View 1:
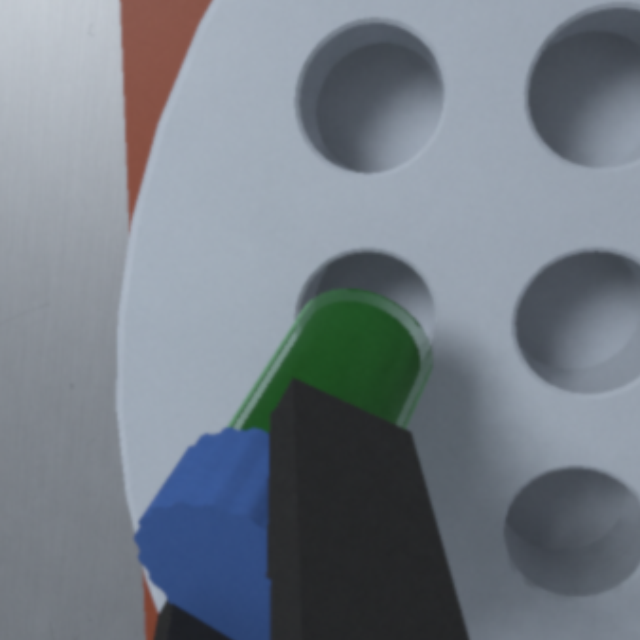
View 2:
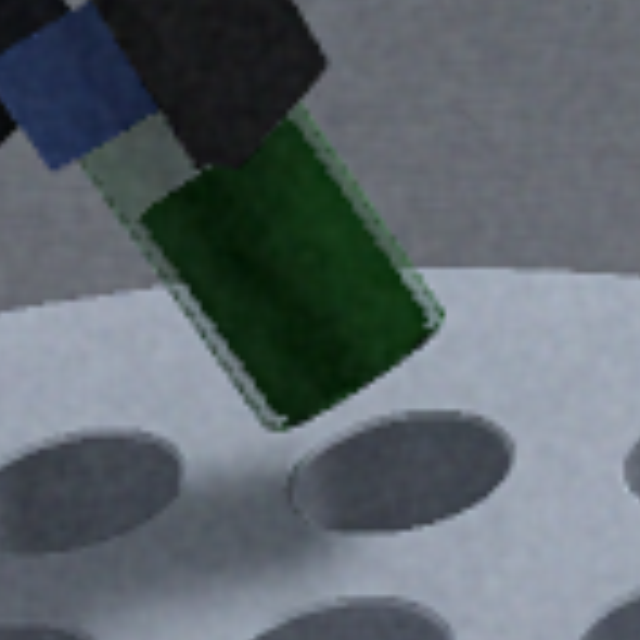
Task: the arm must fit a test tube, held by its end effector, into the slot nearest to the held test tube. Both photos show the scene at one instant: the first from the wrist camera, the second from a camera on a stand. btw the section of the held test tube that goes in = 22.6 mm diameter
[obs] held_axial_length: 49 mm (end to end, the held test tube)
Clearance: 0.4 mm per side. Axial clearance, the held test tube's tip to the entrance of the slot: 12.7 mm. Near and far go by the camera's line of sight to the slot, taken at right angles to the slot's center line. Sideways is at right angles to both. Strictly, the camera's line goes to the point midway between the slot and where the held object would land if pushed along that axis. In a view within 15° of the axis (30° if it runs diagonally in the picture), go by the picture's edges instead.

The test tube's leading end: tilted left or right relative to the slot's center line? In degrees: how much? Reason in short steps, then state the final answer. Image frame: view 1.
Leading end at [364, 344]
30 mm back along its center line: [293, 476]
If it were straight, that would be at [344, 384]
The difference has a component of 53.3 px left
At about 7.58 px/mm, that's 53.3 / 7.58 = 7.0 mm
Its tail end leans asin(7.0 / 30) = 13° that way, so its leading end points right
Final answer: Right, 13°

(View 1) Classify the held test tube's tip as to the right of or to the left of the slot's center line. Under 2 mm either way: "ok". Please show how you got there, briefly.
Leading end at [364, 344], slot at [366, 320]
Gap along the axis ≈ 12.7 mm
Pushed straight in, it lands at [370, 332]
Its miss has a component of 5.0 px right
Scale that way ≈ 5.88 px/mm
Offset = 5.0 / 5.88 = 0.9 mm
Final answer: ok

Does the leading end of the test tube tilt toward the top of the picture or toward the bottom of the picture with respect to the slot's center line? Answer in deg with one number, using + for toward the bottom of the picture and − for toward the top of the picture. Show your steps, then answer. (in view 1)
Leading end at [364, 344]
30 mm back along its center line: [293, 476]
If it were straight, that would be at [344, 384]
The difference has a component of 103.6 px toward the bottom of the picture
At about 7.34 px/mm, that's 103.6 / 7.34 = 14.1 mm
Its tail end leans asin(14.1 / 30) = 28° that way, so its leading end points toward the top of the picture
Final answer: -28

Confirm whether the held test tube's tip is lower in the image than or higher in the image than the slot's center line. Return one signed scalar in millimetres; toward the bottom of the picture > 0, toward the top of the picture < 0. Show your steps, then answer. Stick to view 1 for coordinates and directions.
Leading end at [364, 344], slot at [366, 320]
Gap along the axis ≈ 12.7 mm
Pushed straight in, it lands at [370, 332]
Its miss has a component of 11.3 px toward the bottom of the picture
Scale that way ≈ 5.78 px/mm
Offset = 11.3 / 5.78 = 2.0 mm
Final answer: +2.0
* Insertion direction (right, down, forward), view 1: [0.24, -0.22, 0.95]
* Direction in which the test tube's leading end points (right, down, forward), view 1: [0.43, -0.63, 0.64]
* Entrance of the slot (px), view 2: [401, 470]
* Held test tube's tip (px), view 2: [361, 377]
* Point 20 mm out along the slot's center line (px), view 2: [368, 315]
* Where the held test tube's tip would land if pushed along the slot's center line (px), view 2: [381, 475]
